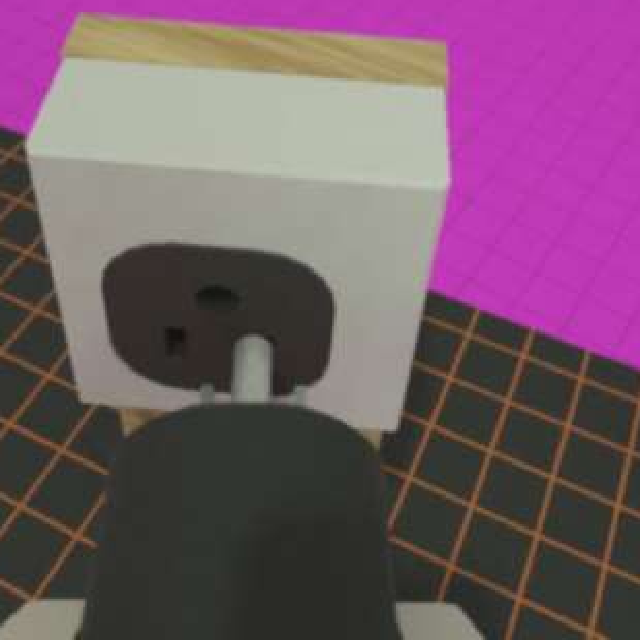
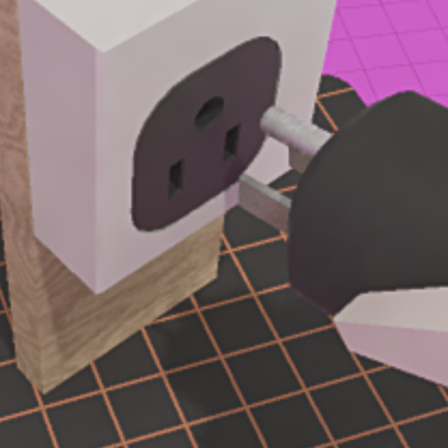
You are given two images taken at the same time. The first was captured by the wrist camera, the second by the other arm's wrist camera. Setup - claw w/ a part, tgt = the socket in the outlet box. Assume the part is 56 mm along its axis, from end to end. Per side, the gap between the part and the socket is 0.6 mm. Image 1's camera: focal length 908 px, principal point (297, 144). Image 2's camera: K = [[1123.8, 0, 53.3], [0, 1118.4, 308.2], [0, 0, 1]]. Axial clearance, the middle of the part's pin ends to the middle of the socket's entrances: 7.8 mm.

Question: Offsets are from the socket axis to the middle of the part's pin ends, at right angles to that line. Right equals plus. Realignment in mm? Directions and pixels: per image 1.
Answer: -5.8 mm
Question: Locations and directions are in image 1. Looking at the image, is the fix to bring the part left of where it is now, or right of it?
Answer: The fix is to bring it left.
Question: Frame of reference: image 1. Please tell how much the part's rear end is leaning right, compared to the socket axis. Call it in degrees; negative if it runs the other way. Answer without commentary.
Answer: 3.9
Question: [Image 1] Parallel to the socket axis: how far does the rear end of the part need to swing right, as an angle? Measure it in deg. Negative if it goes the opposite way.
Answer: -3.9
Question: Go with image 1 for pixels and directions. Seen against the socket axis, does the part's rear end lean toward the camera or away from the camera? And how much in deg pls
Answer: Toward, 6.1°
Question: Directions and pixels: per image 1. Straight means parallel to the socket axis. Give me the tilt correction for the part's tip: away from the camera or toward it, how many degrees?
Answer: Toward the camera, 6.1°
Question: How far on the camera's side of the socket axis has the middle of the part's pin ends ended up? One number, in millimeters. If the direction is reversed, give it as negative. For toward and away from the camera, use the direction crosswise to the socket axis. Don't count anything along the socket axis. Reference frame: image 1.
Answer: 1.5
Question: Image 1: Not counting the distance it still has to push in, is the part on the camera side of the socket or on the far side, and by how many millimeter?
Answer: On the camera side, 1.5 mm.
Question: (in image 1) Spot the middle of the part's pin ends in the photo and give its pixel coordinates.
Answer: (253, 374)
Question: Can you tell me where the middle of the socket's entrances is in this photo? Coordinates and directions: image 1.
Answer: (218, 327)
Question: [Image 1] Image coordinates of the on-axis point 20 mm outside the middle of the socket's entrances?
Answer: (195, 456)
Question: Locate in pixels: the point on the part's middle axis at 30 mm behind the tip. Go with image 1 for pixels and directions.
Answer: (243, 593)
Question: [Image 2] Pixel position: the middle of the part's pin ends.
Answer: (266, 145)
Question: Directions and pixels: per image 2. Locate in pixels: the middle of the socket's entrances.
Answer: (206, 139)
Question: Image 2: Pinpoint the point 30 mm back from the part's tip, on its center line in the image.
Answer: (421, 232)
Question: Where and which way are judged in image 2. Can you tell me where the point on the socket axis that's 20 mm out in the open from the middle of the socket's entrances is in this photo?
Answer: (293, 208)
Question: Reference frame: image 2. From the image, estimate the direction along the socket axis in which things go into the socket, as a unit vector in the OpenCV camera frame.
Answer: [-0.62, -0.62, 0.48]
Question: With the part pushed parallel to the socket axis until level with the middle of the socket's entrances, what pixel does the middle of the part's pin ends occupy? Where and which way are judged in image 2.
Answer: (233, 119)
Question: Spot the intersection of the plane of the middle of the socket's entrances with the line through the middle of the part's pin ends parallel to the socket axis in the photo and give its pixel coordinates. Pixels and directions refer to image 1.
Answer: (260, 327)
